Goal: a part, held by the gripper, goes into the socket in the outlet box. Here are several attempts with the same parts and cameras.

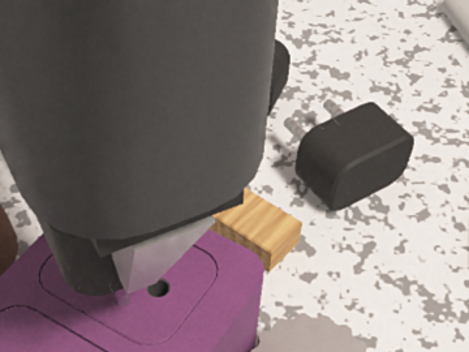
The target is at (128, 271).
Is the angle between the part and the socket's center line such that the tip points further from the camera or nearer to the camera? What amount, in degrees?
0.0°
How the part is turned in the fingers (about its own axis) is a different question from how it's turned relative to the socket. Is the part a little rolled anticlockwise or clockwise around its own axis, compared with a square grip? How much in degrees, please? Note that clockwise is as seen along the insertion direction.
0.0°
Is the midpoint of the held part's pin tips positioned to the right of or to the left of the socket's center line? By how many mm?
5.1 mm left

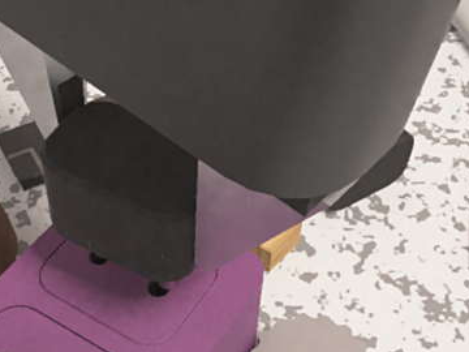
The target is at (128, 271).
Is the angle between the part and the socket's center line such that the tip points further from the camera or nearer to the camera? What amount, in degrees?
1.1° further
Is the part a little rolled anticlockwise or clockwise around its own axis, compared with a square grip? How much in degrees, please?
13.2° anticlockwise
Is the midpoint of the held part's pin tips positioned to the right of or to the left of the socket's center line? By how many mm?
1.7 mm right

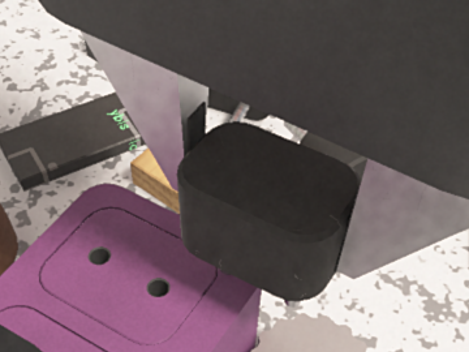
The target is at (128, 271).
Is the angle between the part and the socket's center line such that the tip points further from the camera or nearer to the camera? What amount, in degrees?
0.7° nearer
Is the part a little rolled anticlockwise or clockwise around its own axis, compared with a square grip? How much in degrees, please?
0.0°
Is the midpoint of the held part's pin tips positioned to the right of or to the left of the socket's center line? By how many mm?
33.9 mm right

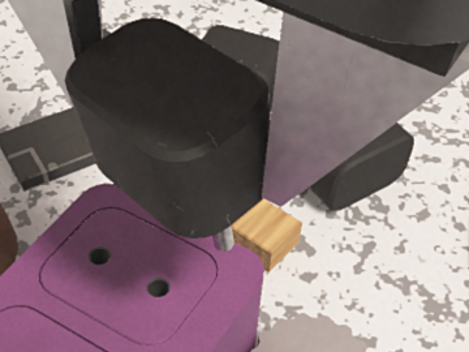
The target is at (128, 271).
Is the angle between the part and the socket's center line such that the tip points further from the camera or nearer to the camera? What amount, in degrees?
0.3° further
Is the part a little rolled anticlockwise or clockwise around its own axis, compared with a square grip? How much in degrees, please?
15.0° clockwise
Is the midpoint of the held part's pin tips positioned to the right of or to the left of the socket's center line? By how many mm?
17.3 mm right

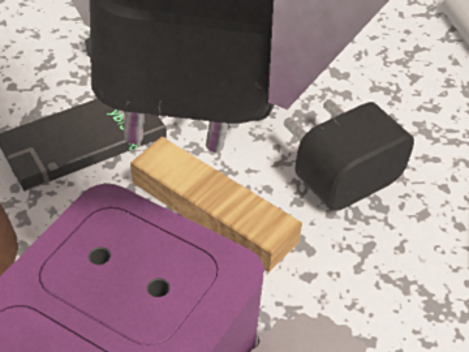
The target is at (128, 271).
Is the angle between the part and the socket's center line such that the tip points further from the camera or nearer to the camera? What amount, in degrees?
0.4° nearer
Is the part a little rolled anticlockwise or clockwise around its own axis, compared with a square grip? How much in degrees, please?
32.1° anticlockwise
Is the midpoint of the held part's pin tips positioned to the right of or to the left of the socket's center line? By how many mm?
14.5 mm right

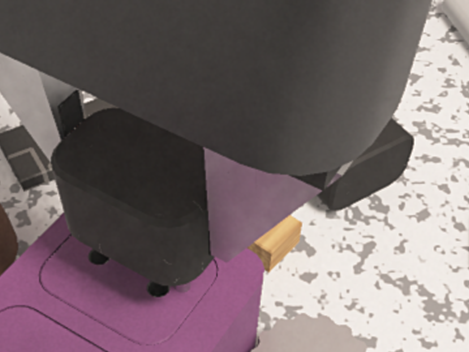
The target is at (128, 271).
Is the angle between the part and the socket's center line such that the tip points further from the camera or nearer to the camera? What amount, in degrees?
0.0°
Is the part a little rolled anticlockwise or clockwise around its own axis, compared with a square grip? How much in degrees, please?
0.0°
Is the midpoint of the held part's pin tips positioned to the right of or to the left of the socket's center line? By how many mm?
6.2 mm right

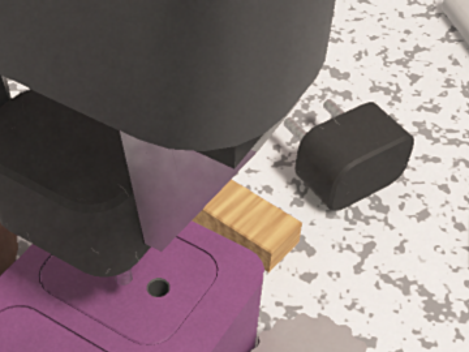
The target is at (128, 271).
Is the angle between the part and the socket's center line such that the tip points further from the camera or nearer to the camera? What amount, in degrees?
0.0°
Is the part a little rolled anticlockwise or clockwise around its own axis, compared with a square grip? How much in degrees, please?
0.0°
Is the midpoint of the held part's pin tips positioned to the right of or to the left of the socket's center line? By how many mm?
8.3 mm left

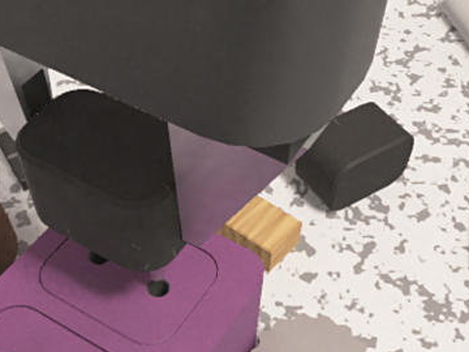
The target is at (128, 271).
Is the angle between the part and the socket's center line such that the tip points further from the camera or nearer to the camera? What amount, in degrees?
0.0°
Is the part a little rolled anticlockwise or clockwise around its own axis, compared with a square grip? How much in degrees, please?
0.0°
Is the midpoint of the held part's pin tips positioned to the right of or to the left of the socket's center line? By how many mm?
0.0 mm
